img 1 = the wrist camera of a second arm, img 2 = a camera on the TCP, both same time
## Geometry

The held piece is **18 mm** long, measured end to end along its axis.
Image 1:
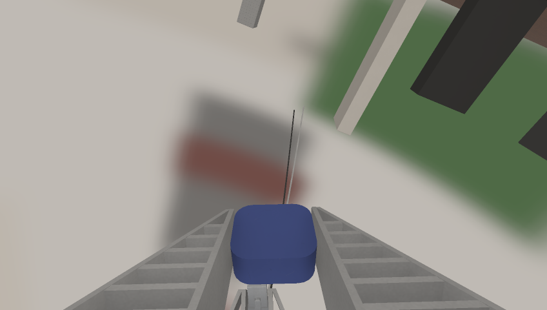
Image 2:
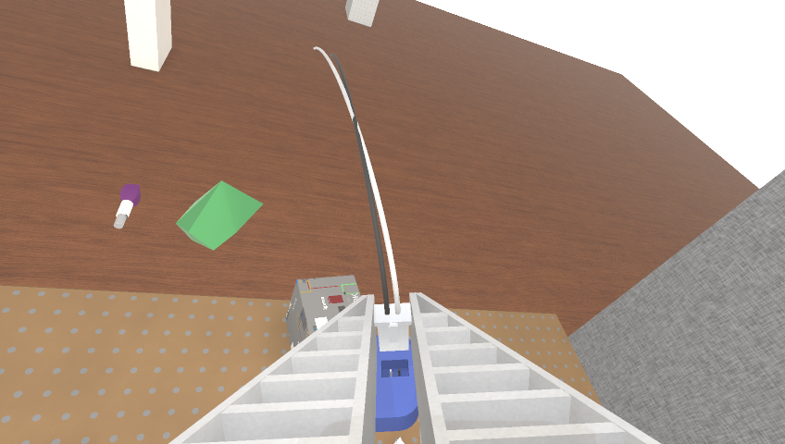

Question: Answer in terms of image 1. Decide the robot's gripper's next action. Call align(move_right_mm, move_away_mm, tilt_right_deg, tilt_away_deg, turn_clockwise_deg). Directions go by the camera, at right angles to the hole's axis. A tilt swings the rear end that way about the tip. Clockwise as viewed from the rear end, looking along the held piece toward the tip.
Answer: align(0.1, 0.0, 0, 0, 0)

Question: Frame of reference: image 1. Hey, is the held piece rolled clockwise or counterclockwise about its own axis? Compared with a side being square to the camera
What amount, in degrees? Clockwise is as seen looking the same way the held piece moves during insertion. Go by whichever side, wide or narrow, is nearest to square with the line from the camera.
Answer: 6° counterclockwise
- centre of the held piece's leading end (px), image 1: (257, 281)
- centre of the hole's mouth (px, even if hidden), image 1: (255, 254)
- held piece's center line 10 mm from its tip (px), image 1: (257, 294)
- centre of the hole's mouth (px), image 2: (394, 368)
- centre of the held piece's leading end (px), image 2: (393, 343)
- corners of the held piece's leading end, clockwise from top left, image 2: (379, 335), (407, 334), (408, 350), (379, 351)
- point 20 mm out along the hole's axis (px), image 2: (393, 340)
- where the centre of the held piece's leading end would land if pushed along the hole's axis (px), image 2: (395, 368)
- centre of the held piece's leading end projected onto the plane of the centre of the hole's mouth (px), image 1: (254, 254)
